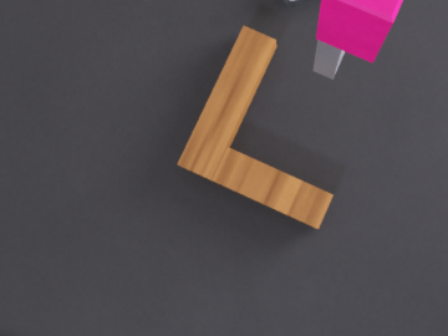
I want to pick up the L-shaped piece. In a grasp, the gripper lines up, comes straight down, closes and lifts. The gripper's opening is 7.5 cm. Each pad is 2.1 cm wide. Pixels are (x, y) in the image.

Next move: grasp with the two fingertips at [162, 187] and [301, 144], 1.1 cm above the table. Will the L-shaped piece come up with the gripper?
Yes
